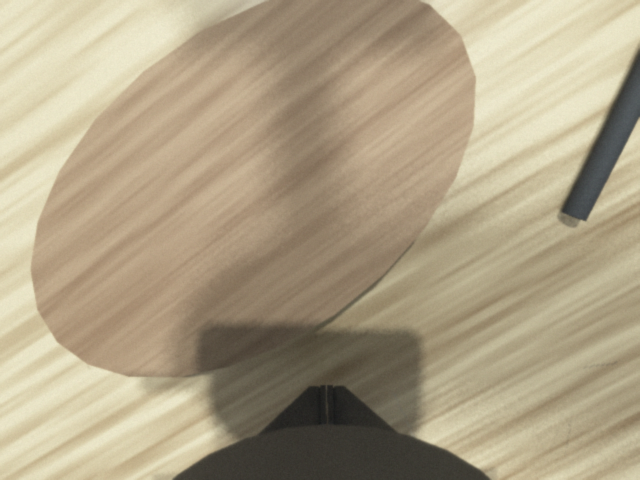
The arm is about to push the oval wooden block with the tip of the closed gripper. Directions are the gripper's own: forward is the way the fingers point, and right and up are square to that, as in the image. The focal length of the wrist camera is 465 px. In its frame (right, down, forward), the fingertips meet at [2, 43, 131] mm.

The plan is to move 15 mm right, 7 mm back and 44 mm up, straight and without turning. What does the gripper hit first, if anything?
The oval wooden block

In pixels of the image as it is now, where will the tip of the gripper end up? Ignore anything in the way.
[383, 247]
